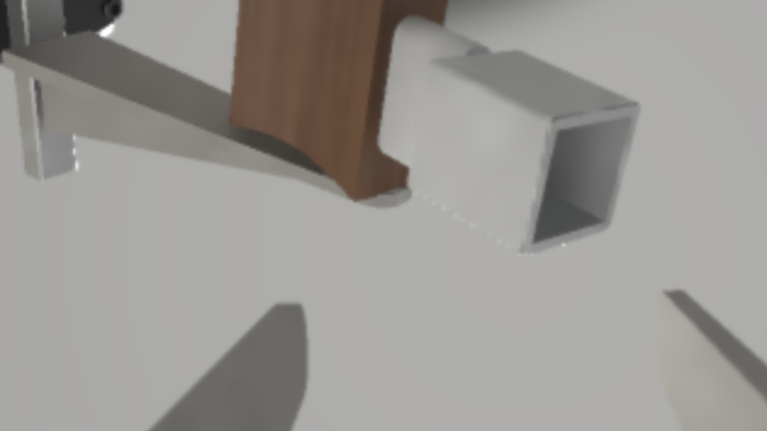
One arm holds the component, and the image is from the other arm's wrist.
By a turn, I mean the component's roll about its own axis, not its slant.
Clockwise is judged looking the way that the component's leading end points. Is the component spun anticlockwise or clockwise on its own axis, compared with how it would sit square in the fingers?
Anticlockwise
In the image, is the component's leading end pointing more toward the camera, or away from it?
Toward
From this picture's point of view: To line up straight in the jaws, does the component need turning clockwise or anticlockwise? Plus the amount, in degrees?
Anticlockwise, 5 degrees
